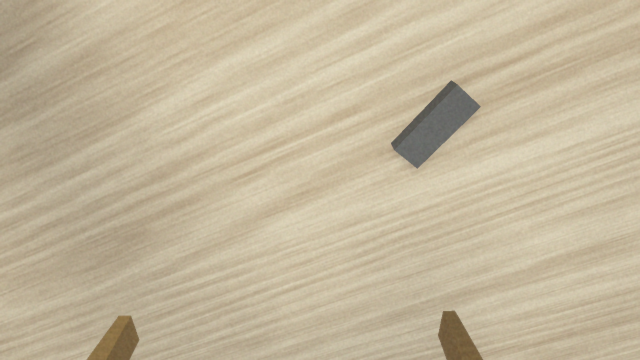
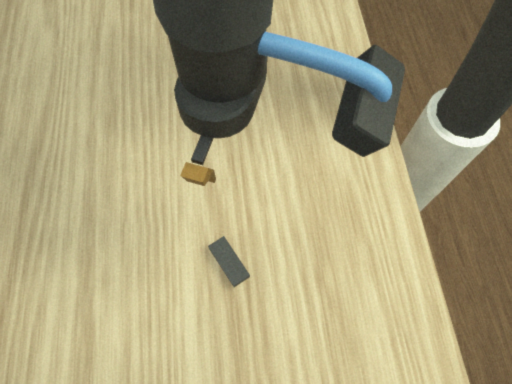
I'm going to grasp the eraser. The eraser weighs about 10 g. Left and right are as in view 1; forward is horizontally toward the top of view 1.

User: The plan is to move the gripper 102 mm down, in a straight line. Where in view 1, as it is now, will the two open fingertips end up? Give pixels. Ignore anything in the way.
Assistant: [212, 181] and [386, 179]

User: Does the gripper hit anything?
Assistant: No.

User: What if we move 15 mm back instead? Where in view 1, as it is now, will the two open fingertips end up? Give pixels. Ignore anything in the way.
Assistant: [145, 358] and [433, 354]

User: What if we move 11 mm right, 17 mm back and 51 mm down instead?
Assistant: [214, 263] and [425, 261]
